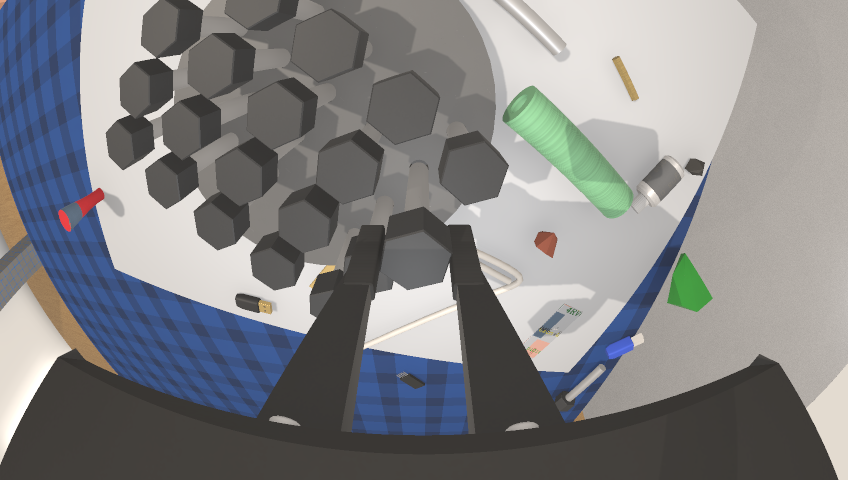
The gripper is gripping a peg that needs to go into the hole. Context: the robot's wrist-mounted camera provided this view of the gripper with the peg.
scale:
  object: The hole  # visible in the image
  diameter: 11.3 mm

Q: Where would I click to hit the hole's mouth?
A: (418, 168)

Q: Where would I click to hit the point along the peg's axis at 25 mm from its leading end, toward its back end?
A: (417, 188)

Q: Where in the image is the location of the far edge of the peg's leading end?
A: (418, 180)

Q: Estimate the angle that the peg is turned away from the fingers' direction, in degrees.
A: 0

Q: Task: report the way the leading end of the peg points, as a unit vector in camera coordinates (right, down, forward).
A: [0.00, -0.54, 0.84]

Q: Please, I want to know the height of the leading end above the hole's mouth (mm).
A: 4.2

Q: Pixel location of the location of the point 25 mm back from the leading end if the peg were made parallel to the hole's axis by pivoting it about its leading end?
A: (418, 188)

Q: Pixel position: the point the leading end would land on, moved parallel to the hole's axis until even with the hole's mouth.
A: (418, 168)

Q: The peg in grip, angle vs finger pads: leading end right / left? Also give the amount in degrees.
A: 0 degrees
